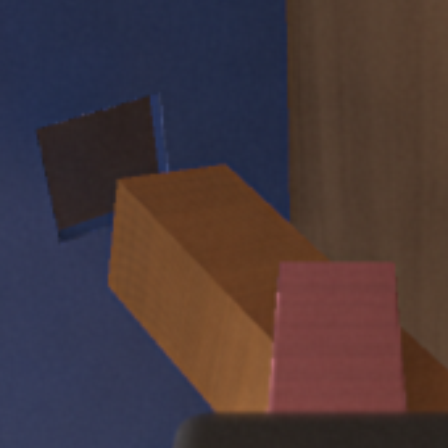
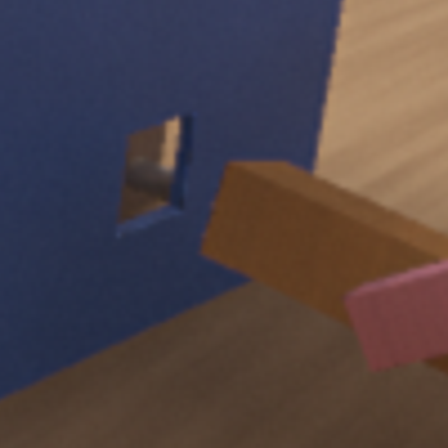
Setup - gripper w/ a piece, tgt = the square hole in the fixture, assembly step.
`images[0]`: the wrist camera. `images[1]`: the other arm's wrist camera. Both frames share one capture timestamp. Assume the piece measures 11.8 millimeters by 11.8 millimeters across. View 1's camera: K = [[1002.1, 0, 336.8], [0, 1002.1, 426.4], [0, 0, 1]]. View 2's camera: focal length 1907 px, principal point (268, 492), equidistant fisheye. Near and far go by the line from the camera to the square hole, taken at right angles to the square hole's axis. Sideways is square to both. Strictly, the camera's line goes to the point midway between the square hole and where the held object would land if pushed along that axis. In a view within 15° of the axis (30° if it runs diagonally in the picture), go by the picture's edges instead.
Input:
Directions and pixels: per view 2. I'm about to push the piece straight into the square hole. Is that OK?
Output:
Not yet. Tilt the piece's back end 2° up in the image and 2° away from the camera, pivoting on its tip. Roll it 12° counterclockwise, as seen from its back end. Then slide it straight in.
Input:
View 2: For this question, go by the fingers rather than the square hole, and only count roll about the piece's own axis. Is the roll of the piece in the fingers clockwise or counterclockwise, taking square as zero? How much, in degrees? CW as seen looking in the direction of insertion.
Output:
Clockwise, 13°
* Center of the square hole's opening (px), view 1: (109, 169)
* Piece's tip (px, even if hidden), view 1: (163, 221)
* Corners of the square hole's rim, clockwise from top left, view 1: (37, 130), (158, 93), (171, 203), (61, 242)
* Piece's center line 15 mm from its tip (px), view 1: (245, 307)
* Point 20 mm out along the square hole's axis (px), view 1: (203, 265)
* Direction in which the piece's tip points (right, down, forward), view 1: [-0.59, -0.63, 0.51]
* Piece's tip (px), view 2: (238, 204)
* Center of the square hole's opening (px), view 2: (156, 174)
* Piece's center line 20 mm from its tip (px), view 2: (370, 266)
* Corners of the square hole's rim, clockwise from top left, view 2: (129, 135), (195, 113), (182, 210), (116, 236)
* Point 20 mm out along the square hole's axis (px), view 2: (287, 227)
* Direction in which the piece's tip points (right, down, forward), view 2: [-0.78, -0.43, 0.46]
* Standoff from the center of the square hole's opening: 12 mm
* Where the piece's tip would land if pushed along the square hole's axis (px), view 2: (159, 172)
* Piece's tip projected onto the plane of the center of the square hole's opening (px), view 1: (107, 165)
